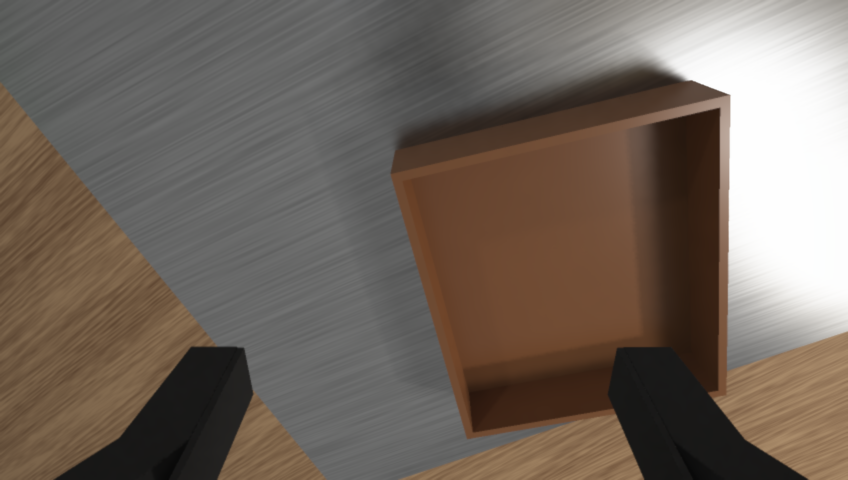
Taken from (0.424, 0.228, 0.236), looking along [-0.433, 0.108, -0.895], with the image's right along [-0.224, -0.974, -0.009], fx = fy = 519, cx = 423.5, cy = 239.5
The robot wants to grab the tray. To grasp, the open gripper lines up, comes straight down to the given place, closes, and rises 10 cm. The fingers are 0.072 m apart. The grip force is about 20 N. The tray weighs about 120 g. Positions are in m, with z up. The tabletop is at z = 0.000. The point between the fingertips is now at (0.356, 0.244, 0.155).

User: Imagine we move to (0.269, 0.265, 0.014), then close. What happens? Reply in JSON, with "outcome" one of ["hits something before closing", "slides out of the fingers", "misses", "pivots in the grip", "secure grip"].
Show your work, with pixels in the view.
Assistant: Open fingertips: (357, 323) and (496, 323)
Their height above the table: 0.014 m
Way in: clear.
The fingers overlap it by 0.019 m from their tips.
Width at the pads: 0.006 m
Once gripped, the pads press on it head-on.
Weight: about 120 g
Center of mass: (564, 271), 0.067 m horizontally from the middle of where it's gripped
The pads can hold that.
Answer: {"outcome": "secure grip"}

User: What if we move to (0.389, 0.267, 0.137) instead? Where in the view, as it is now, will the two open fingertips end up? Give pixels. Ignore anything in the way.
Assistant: (112, 209) and (459, 208)

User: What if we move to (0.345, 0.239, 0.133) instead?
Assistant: (311, 341) and (603, 341)
